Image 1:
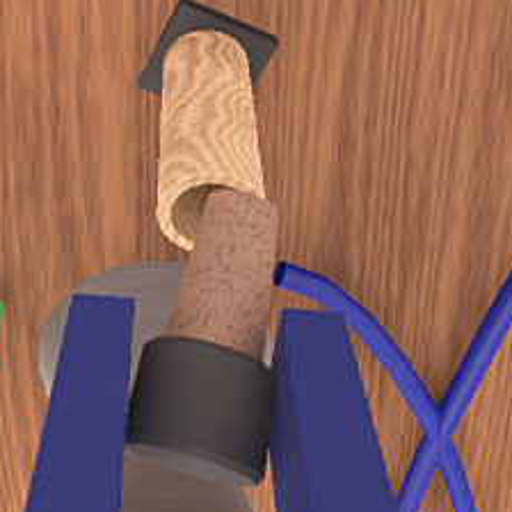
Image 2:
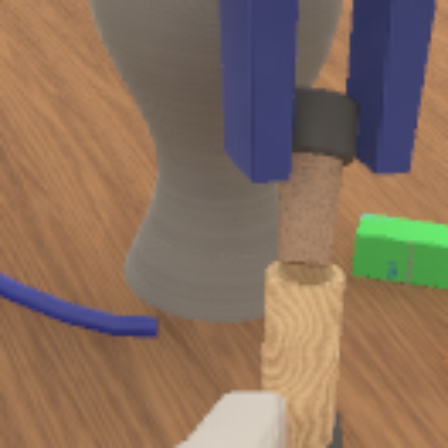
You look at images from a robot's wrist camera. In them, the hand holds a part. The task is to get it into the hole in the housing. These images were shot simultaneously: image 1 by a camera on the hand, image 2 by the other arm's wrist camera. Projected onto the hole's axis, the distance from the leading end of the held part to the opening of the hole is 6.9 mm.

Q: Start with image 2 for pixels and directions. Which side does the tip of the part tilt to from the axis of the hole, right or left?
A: Left
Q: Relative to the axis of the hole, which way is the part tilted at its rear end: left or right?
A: Right
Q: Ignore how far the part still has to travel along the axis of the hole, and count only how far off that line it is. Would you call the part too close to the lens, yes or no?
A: Yes
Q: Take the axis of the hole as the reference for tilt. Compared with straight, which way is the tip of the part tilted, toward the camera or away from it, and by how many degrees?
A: Toward the camera, 27°
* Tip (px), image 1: (242, 206)
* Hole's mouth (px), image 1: (211, 215)
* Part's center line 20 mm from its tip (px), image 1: (219, 320)
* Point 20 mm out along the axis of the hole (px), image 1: (215, 301)
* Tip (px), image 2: (303, 263)
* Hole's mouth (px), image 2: (305, 272)
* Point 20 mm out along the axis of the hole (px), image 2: (309, 199)
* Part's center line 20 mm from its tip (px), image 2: (309, 183)
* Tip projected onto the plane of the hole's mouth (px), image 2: (302, 288)
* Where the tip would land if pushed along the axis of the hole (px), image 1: (240, 179)
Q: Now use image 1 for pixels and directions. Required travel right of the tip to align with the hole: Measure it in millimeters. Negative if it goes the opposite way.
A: -5.8
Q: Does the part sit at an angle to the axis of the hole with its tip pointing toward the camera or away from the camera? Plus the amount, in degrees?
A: 23° toward
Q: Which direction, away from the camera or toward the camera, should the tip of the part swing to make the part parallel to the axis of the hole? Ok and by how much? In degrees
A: 23° away
